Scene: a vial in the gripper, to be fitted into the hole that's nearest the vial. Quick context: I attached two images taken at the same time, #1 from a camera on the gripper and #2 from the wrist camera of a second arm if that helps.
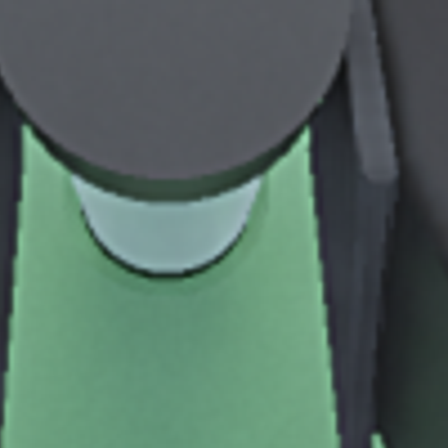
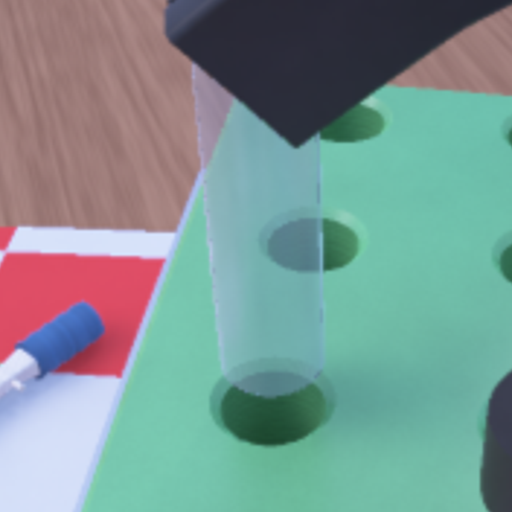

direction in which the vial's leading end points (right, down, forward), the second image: [0.02, 0.63, 0.78]
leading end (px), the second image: [272, 363]
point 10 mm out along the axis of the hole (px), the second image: [269, 355]
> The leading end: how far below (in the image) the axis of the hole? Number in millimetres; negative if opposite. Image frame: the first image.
0
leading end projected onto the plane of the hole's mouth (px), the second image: [275, 399]
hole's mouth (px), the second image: [272, 400]
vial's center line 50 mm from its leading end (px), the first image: [167, 99]
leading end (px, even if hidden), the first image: [166, 185]
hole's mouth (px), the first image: [165, 190]
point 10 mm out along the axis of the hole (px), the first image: [166, 178]
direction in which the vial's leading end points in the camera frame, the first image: [0.02, 0.28, 0.96]
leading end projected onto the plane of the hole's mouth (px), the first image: [166, 195]
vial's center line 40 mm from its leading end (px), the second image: [260, 155]
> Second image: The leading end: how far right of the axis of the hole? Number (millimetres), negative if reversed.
0
